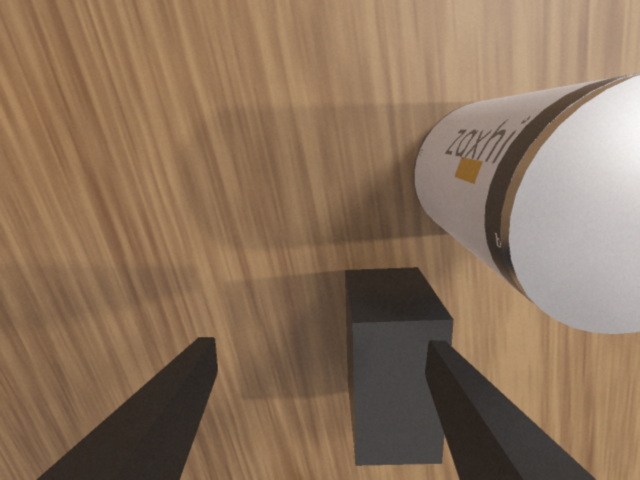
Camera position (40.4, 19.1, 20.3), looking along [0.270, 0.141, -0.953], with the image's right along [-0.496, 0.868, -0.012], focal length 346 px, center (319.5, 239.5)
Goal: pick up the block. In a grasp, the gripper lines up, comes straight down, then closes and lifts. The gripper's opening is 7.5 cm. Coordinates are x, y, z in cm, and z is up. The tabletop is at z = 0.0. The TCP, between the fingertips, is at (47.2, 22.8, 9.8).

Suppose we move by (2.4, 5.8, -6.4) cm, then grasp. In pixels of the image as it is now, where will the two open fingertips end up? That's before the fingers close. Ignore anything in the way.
(323, 358) and (454, 360)

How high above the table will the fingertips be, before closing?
3.4 cm

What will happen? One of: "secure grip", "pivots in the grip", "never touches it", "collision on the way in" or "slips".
secure grip

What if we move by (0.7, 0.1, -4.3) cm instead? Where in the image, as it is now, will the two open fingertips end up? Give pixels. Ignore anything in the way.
(237, 310) and (393, 312)

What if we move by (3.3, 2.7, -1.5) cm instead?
(252, 415) and (425, 418)

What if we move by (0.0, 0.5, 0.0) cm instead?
(229, 359) and (438, 362)

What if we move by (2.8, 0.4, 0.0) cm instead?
(195, 411) and (392, 415)

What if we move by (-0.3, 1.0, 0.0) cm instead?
(246, 360) and (455, 363)

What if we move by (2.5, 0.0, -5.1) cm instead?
(225, 328) and (370, 331)

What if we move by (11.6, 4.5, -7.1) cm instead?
(237, 445) and (350, 447)

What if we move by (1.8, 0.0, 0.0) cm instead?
(196, 389) and (398, 393)
